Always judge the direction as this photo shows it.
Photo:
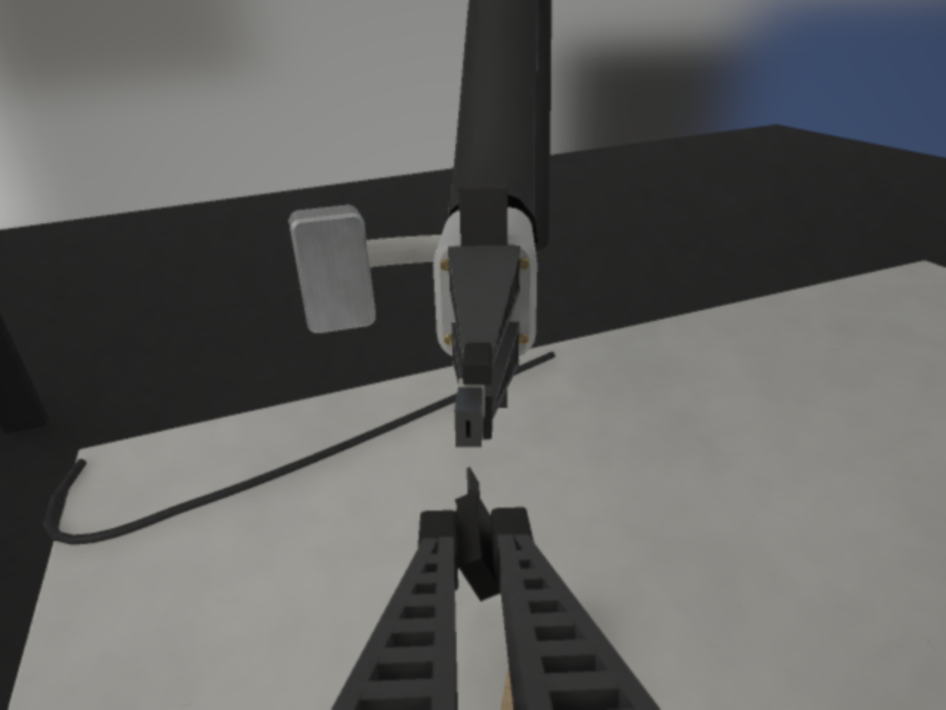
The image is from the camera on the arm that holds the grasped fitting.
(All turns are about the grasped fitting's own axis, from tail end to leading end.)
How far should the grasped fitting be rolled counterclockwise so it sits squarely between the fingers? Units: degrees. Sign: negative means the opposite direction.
-25
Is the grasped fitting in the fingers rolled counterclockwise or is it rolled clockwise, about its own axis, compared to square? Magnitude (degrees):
25° counterclockwise
